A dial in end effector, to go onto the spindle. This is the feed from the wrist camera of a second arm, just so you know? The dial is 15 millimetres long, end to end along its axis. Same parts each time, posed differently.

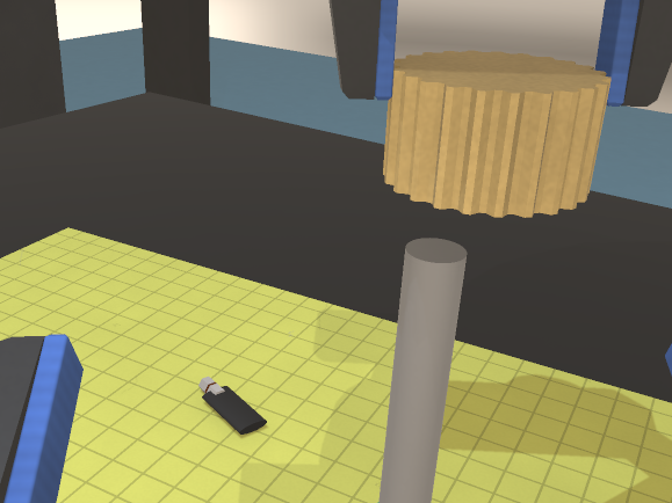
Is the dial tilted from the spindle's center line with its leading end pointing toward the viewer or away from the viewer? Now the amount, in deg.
toward, 1°
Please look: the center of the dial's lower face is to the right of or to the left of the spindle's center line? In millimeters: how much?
right, 5.1 mm
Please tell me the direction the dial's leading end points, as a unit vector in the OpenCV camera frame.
[-0.02, 0.90, 0.44]
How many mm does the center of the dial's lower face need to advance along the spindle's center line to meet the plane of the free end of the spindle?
10.7 mm

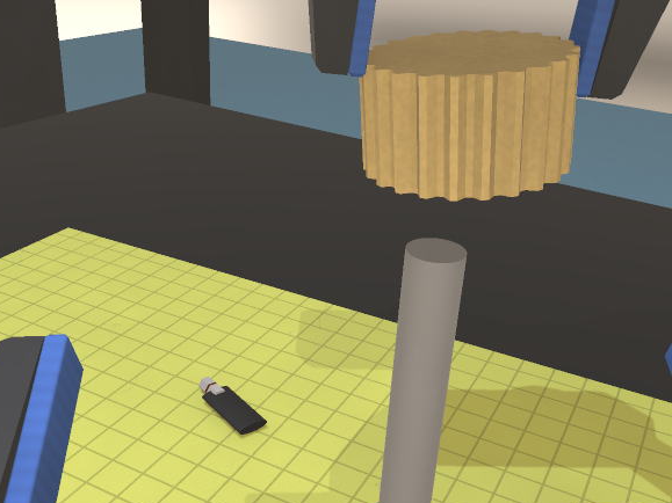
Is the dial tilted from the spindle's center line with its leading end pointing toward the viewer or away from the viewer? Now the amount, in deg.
away, 2°
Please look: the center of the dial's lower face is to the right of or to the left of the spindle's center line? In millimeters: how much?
right, 2.3 mm
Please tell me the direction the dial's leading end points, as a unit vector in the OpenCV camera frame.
[0.08, 0.89, 0.46]
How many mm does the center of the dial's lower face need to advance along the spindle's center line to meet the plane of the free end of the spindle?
12.9 mm

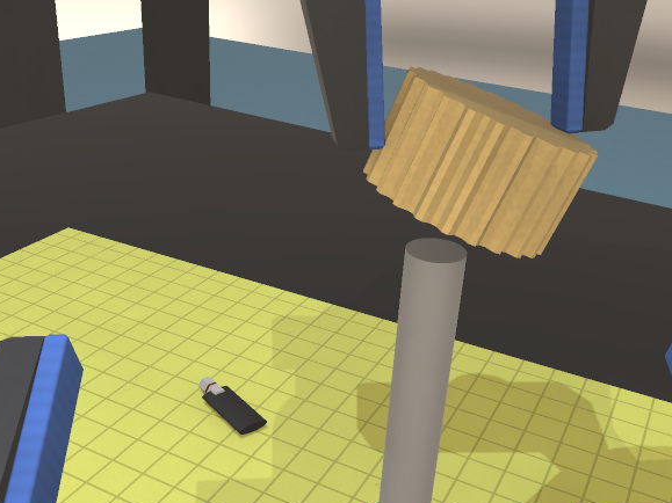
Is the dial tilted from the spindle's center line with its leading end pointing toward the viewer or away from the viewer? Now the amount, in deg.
toward, 6°
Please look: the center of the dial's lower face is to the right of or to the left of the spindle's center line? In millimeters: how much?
right, 1.5 mm
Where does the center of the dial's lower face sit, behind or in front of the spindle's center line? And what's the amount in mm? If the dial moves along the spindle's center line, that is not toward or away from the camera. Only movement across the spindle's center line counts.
behind, 1.4 mm
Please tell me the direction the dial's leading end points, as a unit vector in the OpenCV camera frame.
[-0.37, 0.84, 0.40]
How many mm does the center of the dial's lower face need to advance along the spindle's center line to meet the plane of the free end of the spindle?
6.1 mm

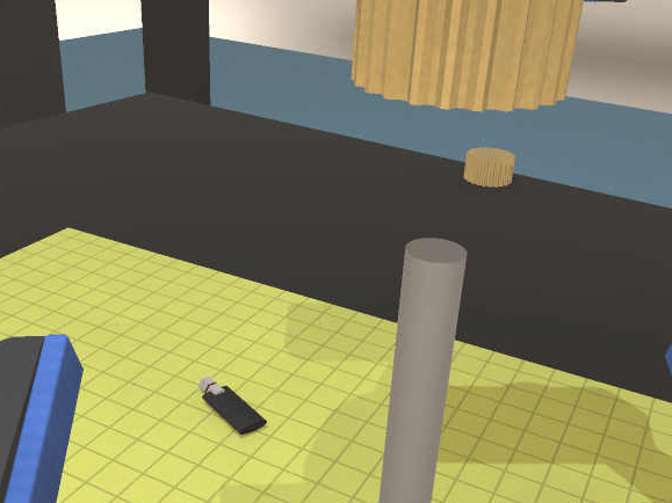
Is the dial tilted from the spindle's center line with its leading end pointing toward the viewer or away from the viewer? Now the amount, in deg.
0°
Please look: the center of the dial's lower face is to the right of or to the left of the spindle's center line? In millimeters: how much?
0.0 mm
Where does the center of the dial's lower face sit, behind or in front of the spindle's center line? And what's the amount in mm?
0.0 mm
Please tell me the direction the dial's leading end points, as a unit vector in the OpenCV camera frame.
[-0.04, 0.89, 0.45]
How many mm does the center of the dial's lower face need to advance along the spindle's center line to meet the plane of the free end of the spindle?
23.3 mm

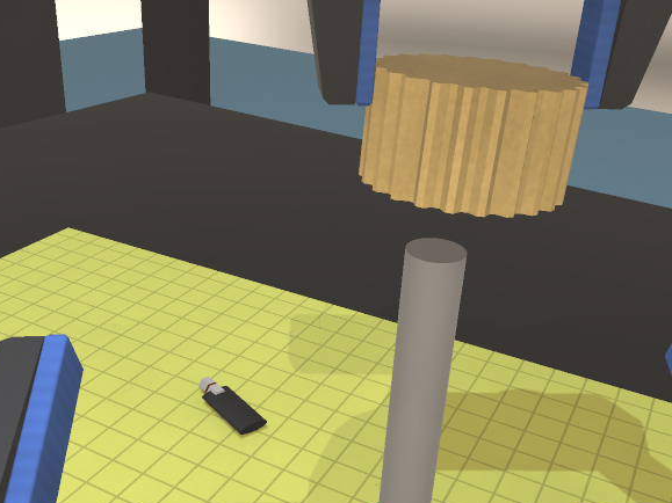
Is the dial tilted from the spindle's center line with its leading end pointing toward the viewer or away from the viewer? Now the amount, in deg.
toward, 3°
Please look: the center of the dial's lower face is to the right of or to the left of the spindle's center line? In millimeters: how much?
right, 2.0 mm
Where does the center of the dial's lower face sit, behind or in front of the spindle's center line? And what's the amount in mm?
in front, 1.1 mm
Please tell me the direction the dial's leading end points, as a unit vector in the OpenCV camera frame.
[-0.07, 0.91, 0.40]
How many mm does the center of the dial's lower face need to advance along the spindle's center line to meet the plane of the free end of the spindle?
10.5 mm

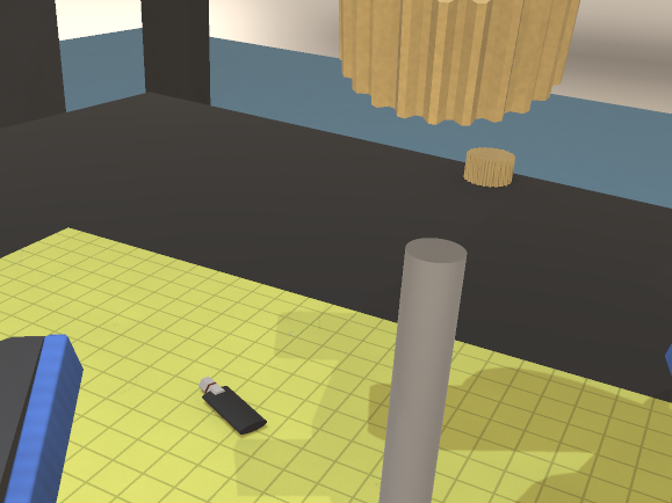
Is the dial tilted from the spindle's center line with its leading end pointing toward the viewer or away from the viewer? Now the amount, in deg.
away, 23°
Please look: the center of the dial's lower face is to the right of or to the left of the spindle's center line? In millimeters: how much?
left, 1.2 mm
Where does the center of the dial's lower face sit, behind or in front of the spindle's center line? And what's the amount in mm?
in front, 3.4 mm
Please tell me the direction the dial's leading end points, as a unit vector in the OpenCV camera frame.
[0.05, 0.66, 0.75]
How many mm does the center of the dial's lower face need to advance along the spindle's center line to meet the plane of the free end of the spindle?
27.2 mm

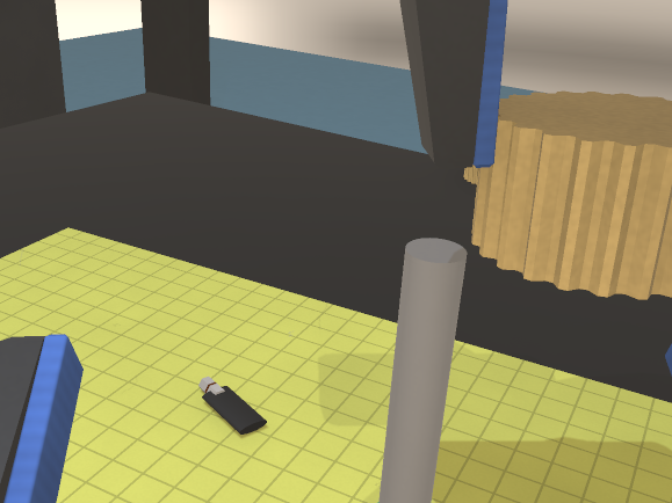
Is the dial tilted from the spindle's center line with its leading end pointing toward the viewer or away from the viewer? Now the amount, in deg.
toward, 2°
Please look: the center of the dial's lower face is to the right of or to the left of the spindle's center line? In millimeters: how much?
right, 18.7 mm
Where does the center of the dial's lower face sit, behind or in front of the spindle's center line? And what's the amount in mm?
in front, 16.6 mm
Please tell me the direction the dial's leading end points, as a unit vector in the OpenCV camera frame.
[-0.01, 0.92, 0.40]
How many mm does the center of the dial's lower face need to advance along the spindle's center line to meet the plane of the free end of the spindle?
10.5 mm

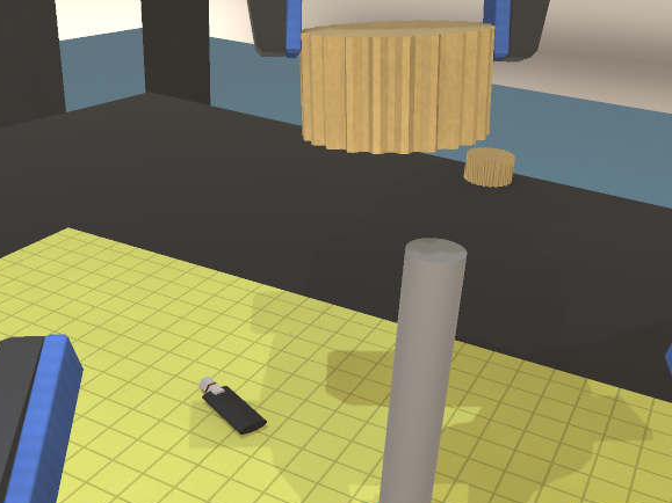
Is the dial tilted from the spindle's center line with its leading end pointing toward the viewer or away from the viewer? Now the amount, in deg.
toward, 4°
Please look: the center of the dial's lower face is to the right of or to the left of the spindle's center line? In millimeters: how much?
left, 7.7 mm
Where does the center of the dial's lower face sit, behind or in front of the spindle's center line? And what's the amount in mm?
behind, 10.4 mm
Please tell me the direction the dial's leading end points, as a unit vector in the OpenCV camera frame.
[0.04, 0.93, 0.38]
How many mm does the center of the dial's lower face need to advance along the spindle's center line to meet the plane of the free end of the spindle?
13.3 mm
